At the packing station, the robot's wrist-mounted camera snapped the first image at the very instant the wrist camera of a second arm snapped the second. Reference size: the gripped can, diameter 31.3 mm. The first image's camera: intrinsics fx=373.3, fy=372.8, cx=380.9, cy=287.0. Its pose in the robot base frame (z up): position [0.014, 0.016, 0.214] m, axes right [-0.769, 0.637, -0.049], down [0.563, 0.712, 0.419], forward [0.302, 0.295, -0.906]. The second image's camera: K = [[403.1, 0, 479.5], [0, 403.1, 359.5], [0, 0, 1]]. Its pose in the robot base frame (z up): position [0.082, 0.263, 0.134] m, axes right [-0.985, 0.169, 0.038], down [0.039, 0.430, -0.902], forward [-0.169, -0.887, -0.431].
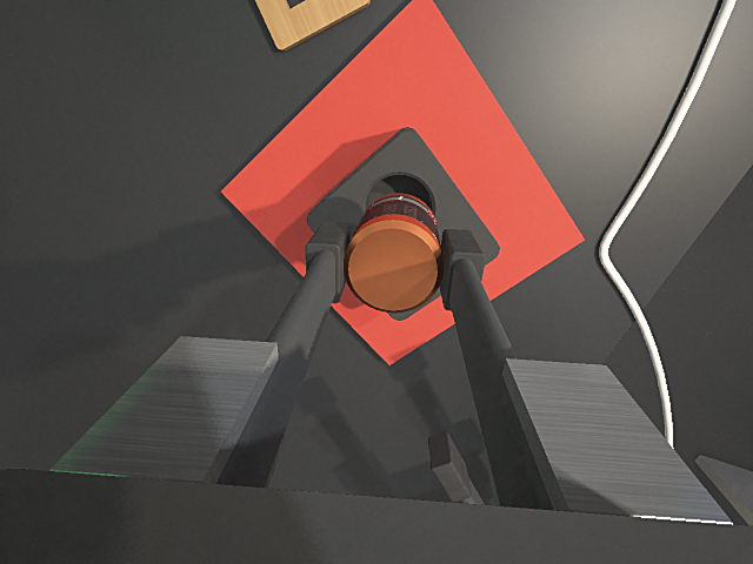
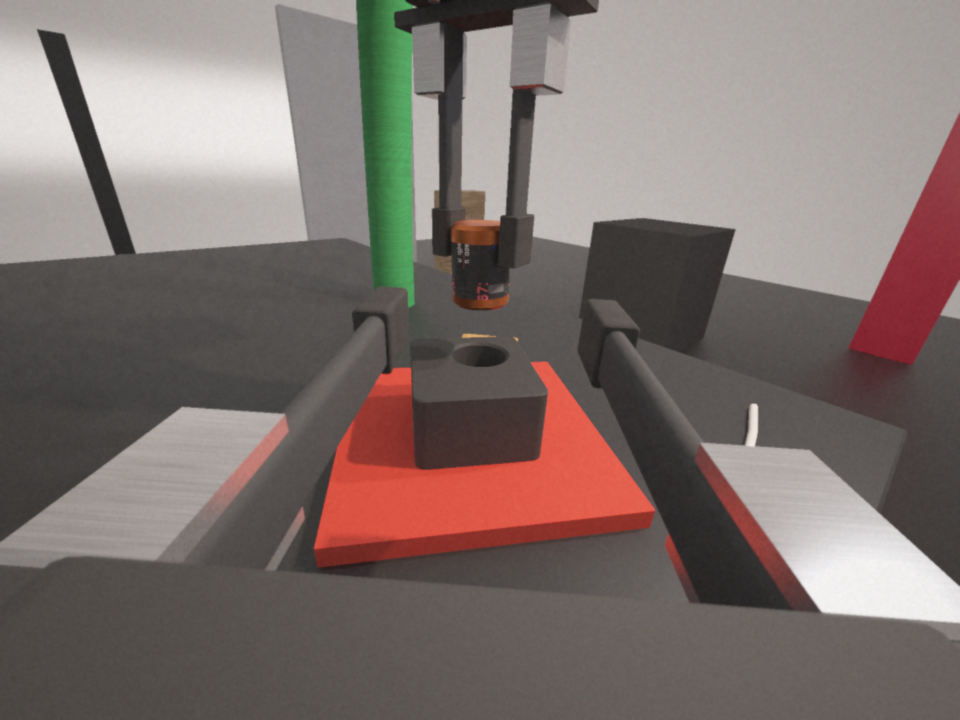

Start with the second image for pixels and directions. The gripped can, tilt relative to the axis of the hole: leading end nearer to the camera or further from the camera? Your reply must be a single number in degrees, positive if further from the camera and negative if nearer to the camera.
0
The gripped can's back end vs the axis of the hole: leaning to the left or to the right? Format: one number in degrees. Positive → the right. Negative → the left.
-2
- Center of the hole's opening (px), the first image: (398, 210)
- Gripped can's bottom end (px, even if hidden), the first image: (398, 230)
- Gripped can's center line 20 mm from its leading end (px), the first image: (396, 246)
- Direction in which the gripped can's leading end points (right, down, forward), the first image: [0.08, -0.43, 0.90]
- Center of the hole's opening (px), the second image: (479, 353)
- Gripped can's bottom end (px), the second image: (480, 303)
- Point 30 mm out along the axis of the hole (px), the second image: (481, 305)
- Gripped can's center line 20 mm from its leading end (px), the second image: (480, 267)
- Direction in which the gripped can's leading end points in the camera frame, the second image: [0.00, 0.90, 0.43]
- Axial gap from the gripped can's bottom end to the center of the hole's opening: 31.8 mm
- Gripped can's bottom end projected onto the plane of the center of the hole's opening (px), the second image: (478, 354)
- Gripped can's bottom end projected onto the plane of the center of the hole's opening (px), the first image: (398, 212)
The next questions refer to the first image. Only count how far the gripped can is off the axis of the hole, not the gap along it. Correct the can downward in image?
No
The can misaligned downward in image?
Yes
